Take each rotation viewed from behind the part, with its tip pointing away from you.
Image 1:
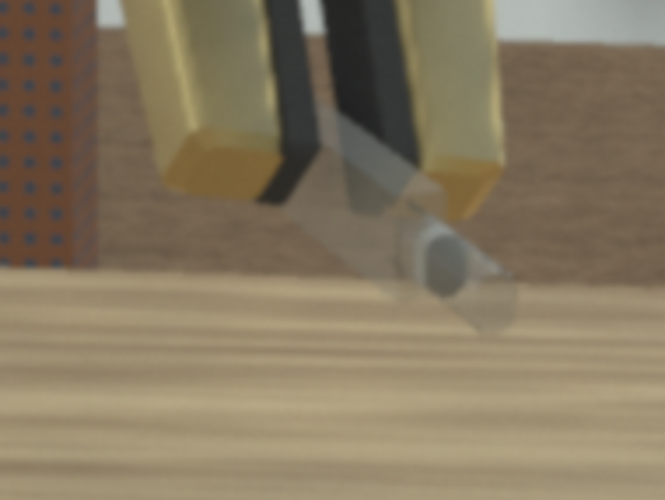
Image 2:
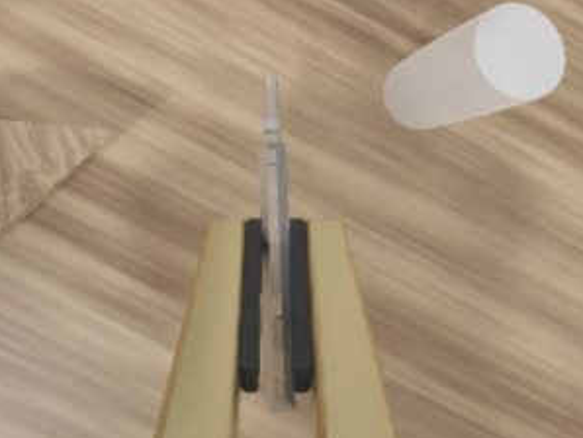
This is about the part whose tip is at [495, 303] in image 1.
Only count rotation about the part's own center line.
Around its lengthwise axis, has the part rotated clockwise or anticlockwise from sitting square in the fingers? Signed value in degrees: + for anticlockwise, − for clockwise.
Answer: -13

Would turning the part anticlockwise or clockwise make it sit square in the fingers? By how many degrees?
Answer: anticlockwise, 13 degrees
